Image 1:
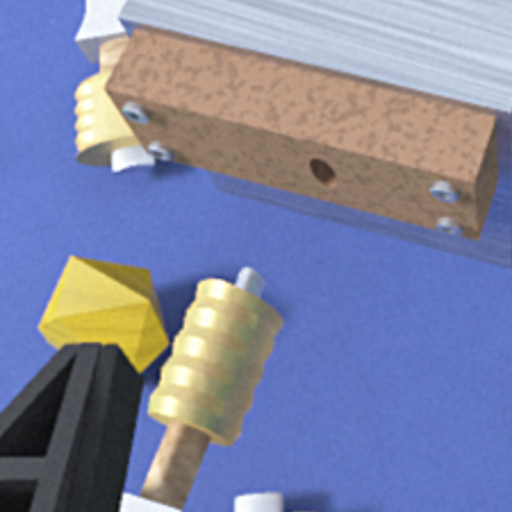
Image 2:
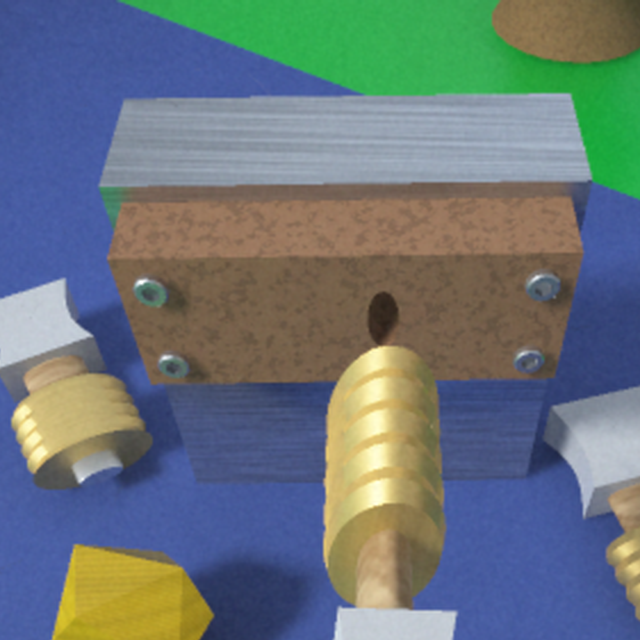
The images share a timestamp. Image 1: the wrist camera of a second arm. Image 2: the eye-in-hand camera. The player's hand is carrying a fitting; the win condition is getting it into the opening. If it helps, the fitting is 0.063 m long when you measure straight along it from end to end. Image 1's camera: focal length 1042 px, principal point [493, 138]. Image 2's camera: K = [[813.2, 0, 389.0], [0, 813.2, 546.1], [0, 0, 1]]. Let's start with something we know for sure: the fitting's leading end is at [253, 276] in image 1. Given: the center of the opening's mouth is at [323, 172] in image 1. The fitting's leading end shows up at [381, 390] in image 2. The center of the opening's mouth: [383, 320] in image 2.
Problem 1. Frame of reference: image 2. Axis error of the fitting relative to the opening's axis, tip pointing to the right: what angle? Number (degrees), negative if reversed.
0

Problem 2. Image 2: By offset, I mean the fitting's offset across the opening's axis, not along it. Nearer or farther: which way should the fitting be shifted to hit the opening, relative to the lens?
Farther

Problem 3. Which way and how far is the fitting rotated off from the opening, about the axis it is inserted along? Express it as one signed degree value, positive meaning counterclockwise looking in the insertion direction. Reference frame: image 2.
-7°

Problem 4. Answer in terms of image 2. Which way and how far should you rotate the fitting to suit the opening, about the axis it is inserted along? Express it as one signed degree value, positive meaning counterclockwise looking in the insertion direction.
+7°

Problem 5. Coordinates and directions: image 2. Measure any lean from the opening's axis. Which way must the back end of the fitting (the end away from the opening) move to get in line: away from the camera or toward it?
Toward it
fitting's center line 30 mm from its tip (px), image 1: [183, 449]
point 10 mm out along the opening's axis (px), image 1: [304, 218]
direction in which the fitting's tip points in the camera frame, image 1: [0.28, -0.87, 0.41]
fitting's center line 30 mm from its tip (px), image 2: [384, 586]
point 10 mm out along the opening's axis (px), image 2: [384, 363]
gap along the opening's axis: 26.9 mm
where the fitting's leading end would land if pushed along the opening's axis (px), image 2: [379, 261]
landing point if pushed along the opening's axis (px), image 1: [310, 143]
